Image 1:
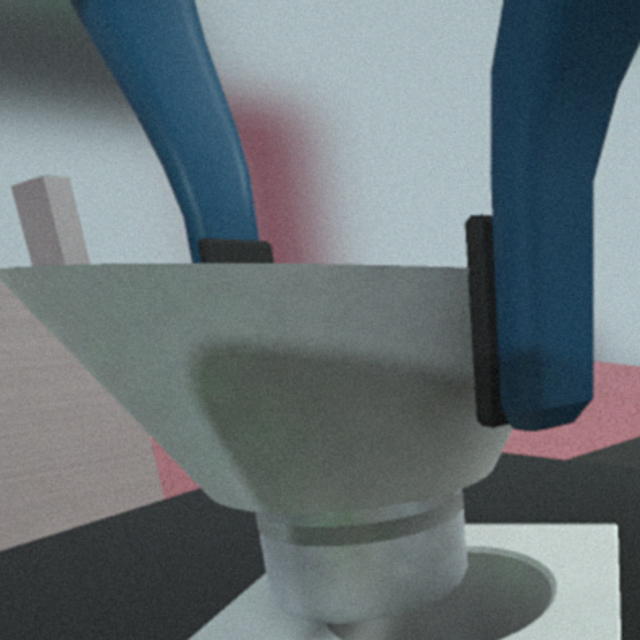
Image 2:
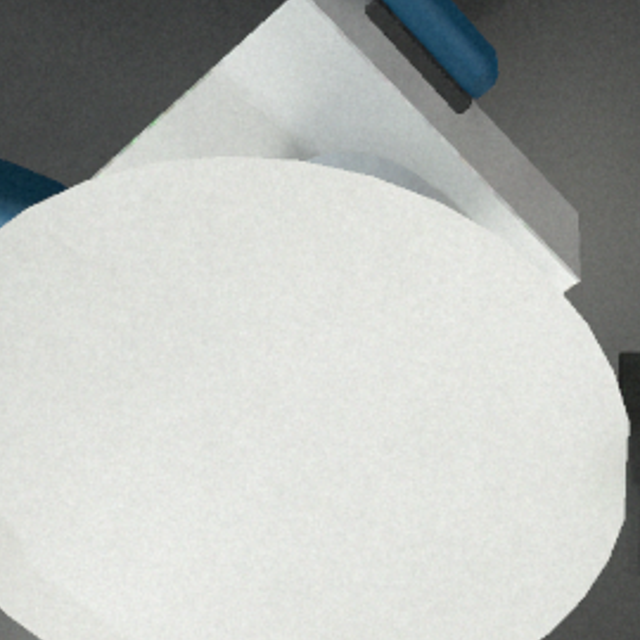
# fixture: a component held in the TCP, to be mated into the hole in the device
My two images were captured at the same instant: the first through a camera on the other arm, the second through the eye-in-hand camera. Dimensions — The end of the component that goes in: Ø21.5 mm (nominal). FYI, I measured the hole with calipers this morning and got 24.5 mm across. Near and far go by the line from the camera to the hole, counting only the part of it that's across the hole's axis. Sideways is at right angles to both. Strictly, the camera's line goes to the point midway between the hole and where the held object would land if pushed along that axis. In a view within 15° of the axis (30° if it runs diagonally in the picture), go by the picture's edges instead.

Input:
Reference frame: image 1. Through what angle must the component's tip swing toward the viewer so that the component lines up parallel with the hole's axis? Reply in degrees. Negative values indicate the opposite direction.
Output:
-2

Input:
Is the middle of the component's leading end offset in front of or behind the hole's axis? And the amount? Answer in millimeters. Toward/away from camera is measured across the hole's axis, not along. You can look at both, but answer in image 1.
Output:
behind, 4.3 mm

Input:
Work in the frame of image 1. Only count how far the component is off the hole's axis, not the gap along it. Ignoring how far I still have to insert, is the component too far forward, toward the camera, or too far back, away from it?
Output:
It's too far back.

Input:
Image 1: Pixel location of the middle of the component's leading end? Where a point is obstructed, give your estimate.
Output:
[374, 580]

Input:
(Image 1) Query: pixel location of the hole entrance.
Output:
[445, 591]

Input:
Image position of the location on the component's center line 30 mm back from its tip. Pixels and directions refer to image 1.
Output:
[342, 315]

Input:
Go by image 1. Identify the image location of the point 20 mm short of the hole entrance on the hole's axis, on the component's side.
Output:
[430, 421]

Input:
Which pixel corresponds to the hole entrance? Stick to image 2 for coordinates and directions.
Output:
[291, 273]

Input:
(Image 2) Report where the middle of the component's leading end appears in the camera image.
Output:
[356, 239]

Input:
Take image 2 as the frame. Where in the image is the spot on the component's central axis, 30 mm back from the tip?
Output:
[289, 442]

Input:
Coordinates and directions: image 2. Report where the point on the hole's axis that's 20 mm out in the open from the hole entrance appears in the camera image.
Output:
[229, 392]

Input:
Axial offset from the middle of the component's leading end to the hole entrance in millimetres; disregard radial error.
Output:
0.6 mm

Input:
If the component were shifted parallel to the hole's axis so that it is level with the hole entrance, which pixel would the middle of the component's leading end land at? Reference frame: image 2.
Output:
[357, 237]

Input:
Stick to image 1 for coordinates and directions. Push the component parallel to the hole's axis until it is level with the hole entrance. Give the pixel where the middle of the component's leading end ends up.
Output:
[375, 585]

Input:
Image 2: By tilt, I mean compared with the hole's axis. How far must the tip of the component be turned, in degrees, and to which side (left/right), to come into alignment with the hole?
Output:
2 degrees, right
